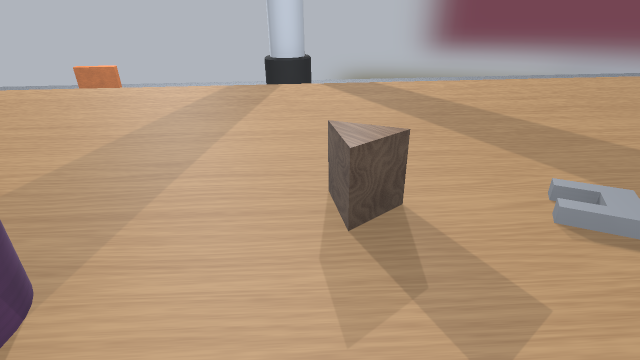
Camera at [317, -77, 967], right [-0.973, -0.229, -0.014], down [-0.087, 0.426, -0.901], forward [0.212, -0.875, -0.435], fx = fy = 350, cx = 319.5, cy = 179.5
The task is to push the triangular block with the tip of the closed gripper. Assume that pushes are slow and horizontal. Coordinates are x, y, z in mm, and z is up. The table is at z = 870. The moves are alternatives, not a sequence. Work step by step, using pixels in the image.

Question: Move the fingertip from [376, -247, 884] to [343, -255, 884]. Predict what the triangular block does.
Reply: Center of mass: [360, 171]
Path: [288, 175] to [348, 174]
Looking along the push, its line passes 13 mm left of the center of mass.
Pushing on the left turns it clockwise.
Answer: It slides, and turns clockwise by about 35° (seen from above).

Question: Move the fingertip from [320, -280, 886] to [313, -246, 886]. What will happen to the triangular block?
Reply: Center of mass: [360, 171]
Path: [392, 156] to [403, 181]
Looking along the push, its line passes 22 mm left of the center of mass.
Pushing on the left turns it clockwise.
Answer: It slides, and turns clockwise by about 25° (seen from above).
